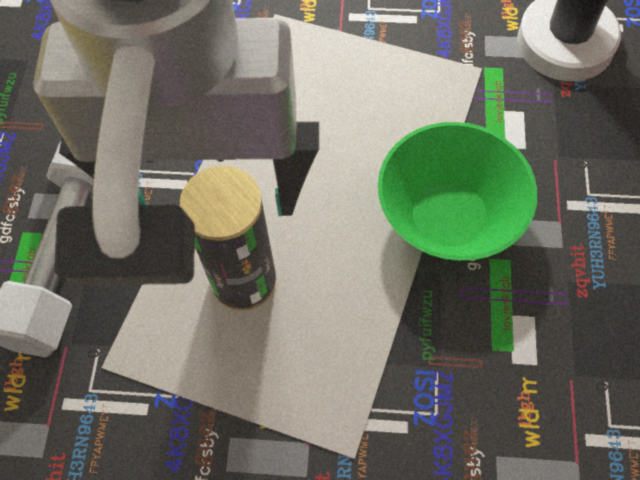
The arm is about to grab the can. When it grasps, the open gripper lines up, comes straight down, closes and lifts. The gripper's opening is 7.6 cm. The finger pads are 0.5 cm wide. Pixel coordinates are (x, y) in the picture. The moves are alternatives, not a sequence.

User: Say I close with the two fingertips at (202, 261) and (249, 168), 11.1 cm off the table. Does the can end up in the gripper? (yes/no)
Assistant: yes

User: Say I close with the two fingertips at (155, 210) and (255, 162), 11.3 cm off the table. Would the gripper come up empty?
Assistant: Yes

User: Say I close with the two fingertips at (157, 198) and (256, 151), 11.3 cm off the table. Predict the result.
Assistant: The fingers miss it, and close on air.

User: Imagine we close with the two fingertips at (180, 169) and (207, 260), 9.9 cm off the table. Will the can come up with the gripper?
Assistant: No.

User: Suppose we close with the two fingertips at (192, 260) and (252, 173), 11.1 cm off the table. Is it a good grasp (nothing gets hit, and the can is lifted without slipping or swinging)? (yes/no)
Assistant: yes

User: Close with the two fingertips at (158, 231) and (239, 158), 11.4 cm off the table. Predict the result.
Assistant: It slips out as the fingers close.
